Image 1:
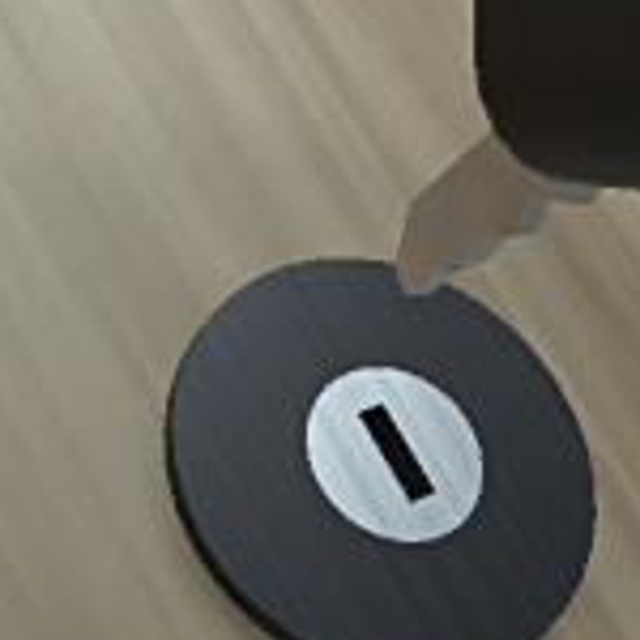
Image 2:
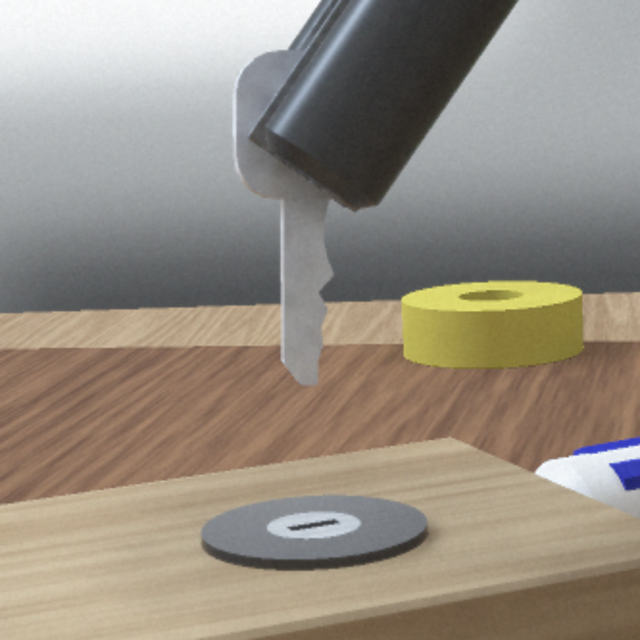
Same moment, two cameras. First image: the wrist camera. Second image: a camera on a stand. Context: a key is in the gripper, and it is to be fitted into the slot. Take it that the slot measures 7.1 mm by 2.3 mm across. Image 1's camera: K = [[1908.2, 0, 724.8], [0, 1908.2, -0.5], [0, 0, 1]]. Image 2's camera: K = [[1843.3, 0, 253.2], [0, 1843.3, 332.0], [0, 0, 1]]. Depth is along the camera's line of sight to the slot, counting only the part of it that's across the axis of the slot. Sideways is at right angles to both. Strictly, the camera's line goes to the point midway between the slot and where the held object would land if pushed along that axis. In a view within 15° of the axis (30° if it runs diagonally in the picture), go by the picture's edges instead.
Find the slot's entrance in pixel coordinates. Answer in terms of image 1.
[396, 452]

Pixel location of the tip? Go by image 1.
[412, 278]

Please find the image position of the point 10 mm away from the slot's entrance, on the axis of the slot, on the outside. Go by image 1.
[464, 376]

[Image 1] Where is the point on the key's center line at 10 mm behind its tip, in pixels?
[515, 190]

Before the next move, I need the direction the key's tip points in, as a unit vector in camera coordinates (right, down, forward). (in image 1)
[-0.65, 0.56, 0.52]

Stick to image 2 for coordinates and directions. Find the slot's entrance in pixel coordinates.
[313, 525]

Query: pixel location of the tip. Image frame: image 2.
[308, 384]

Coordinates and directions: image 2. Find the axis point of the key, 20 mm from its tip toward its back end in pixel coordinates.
[307, 227]

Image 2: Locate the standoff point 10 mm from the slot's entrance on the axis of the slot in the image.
[309, 453]

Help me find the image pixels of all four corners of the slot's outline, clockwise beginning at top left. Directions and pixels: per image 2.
[286, 527], [334, 519], [341, 523], [292, 531]

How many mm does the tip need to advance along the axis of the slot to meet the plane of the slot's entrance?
21.2 mm

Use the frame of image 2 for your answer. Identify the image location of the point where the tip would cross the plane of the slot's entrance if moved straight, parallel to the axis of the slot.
[317, 545]

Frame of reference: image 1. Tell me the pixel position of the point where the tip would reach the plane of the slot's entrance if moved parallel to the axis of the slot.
[265, 458]

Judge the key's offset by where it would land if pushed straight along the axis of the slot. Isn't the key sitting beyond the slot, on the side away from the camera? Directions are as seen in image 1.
No

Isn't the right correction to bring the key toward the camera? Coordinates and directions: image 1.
No

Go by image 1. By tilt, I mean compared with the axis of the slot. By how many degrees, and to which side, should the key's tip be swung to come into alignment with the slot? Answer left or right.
7 degrees, right

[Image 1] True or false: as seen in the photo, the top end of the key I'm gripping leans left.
False

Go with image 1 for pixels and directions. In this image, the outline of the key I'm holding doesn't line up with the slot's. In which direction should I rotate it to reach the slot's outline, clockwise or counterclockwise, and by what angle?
Counterclockwise, 11°.

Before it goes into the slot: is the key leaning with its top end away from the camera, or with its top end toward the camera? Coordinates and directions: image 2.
away
